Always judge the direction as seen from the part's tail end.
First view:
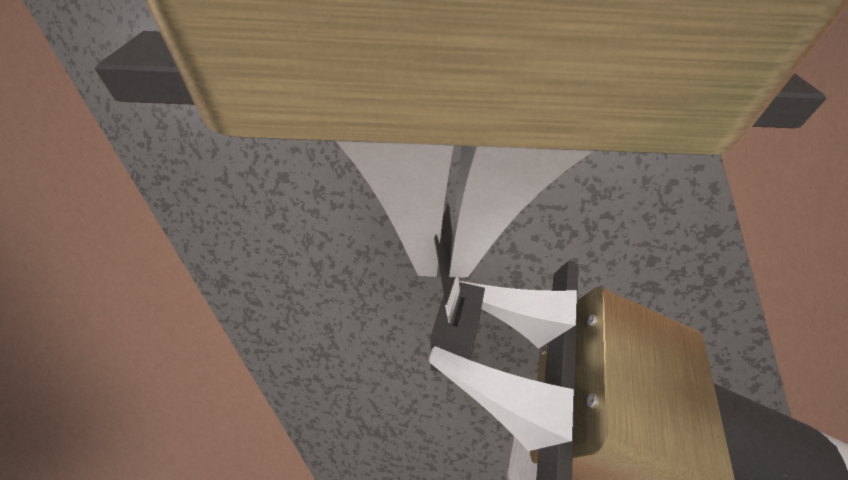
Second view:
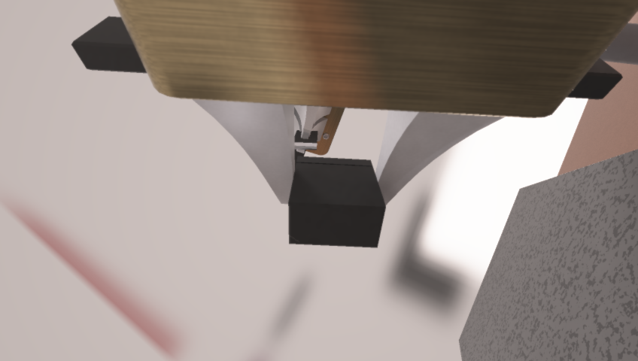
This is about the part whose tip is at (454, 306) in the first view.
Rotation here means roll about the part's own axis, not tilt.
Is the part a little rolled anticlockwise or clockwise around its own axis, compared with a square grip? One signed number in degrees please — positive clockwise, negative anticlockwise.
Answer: 16.4

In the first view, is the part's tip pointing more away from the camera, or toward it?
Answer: Away

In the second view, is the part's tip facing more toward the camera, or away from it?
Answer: Toward

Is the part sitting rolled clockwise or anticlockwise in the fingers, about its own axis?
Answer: Clockwise
